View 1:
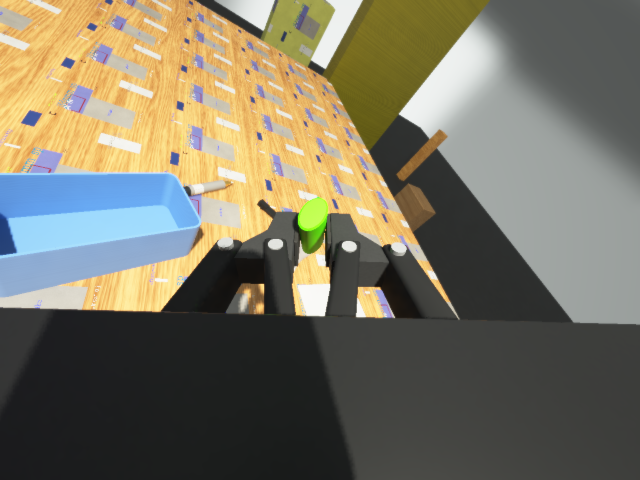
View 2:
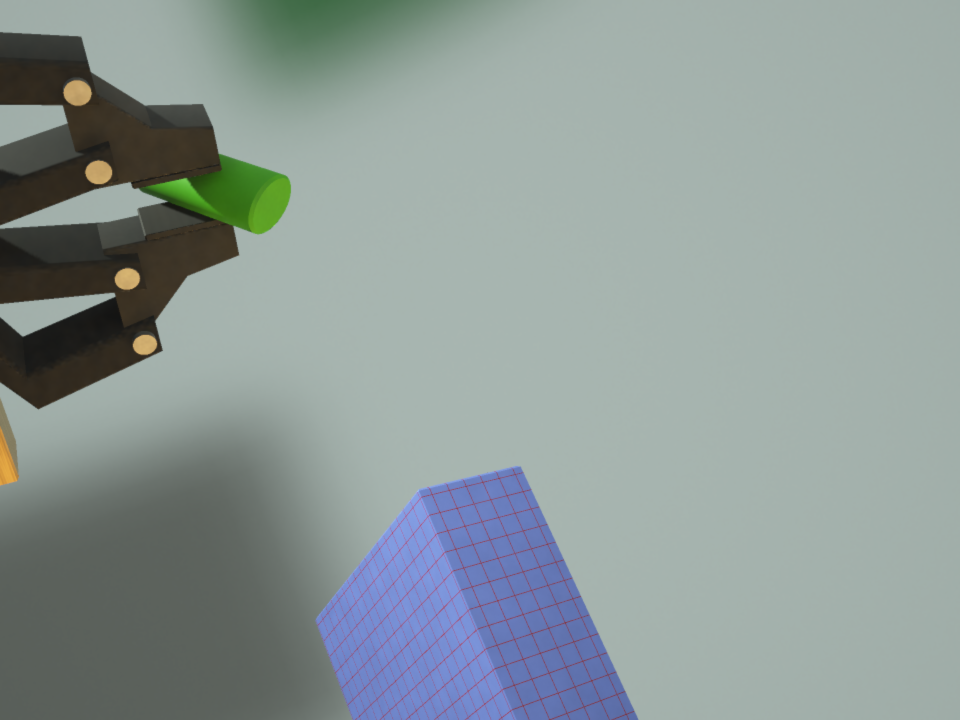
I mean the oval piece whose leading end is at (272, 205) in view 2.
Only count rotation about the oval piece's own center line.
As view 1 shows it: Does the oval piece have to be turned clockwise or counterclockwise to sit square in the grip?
counterclockwise

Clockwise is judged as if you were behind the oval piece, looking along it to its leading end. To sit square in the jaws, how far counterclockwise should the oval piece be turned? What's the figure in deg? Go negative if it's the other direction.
31.2

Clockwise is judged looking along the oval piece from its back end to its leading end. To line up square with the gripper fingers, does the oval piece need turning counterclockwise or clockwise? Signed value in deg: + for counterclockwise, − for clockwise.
31.2

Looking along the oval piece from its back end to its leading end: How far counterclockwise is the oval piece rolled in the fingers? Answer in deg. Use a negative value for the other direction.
-31.2
